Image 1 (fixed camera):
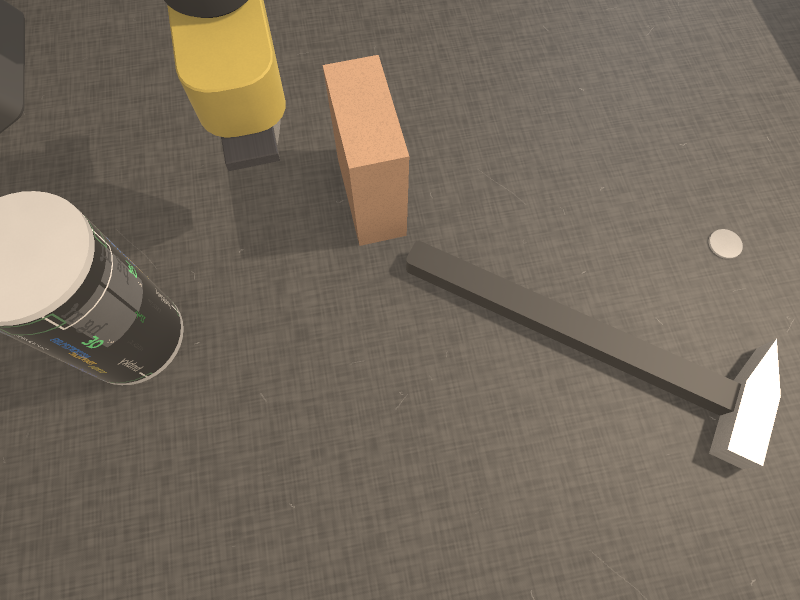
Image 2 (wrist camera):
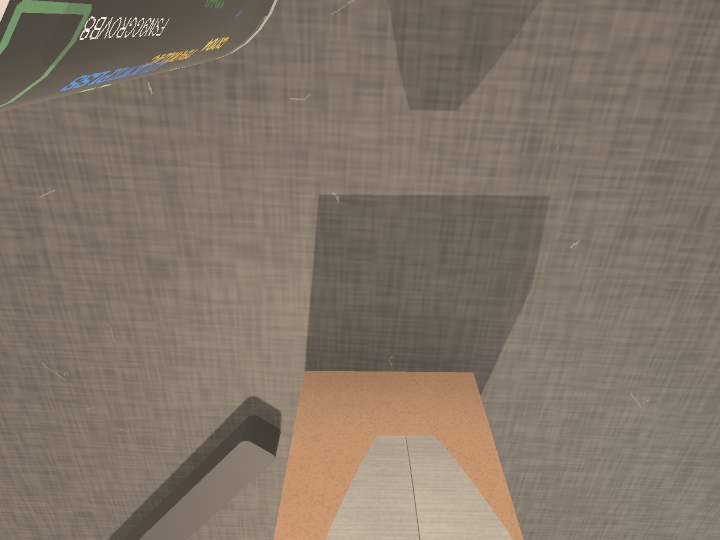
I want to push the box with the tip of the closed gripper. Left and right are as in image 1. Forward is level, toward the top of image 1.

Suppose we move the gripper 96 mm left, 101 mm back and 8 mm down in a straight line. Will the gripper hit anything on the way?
Yes.
